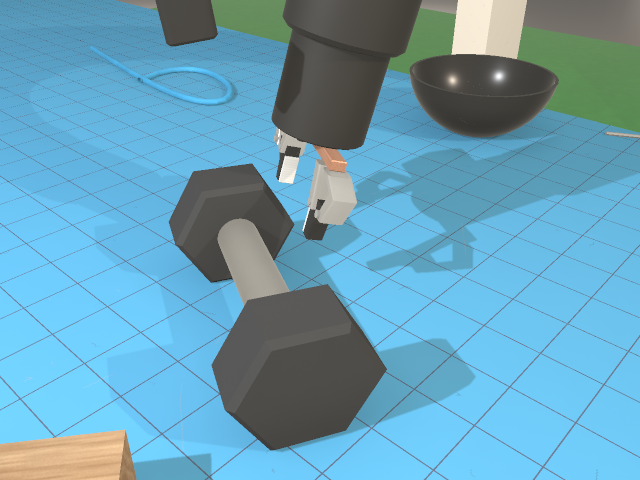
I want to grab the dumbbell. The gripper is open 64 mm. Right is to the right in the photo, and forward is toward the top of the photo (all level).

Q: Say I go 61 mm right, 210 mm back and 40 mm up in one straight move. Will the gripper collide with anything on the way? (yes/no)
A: no
